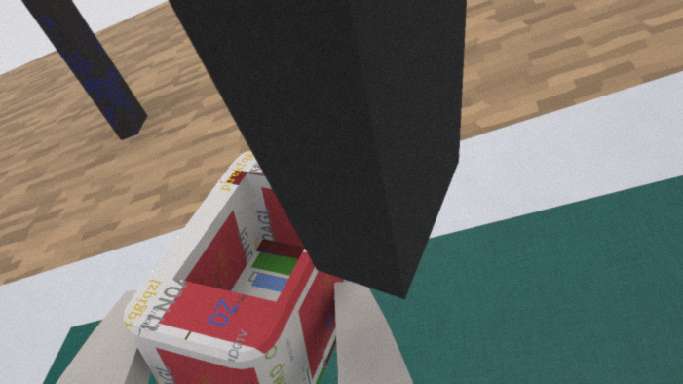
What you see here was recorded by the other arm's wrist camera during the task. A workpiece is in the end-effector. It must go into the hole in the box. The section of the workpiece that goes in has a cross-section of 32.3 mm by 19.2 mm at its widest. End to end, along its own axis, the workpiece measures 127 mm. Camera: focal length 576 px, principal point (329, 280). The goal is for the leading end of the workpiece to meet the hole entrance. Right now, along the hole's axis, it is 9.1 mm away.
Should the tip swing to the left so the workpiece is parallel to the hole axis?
yes
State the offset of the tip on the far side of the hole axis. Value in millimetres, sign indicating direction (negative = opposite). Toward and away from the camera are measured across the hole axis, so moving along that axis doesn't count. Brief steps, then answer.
Tip at (389, 217), hole at (259, 230)
Gap along the axis ≈ 9.1 mm
Pushed straight in, it lands at (389, 248)
Its miss has a component of 34.7 px nearer to the camera
Scale that way ≈ 3.04 px/mm
Offset = 34.7 / 3.04 = 11.4 mm
Answer: -11.4
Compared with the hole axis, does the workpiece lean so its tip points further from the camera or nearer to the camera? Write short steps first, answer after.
If it were straight, the workpiece would be seen about 48° from end-on
It's seen about 27° from end-on
Its back end leans 48 - 27 = 21° nearer to the camera, so its tip points further from the camera
Answer: further
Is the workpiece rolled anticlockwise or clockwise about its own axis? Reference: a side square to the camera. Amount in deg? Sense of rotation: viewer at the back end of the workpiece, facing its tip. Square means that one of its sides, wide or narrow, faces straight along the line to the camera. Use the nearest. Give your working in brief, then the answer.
Across its tip, its midline runs from (351, 206) to (427, 228)
Square to the camera, that would run from (349, 225) to (429, 209)
So it's rolled about 30° clockwise
Answer: clockwise, 30°
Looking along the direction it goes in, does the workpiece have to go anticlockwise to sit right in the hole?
Yes
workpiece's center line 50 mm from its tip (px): (355, 43)
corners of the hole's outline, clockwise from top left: (246, 173), (336, 187), (276, 301), (173, 278)
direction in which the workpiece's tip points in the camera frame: [0.18, 0.35, 0.92]
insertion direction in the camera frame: [0.09, 0.67, 0.74]
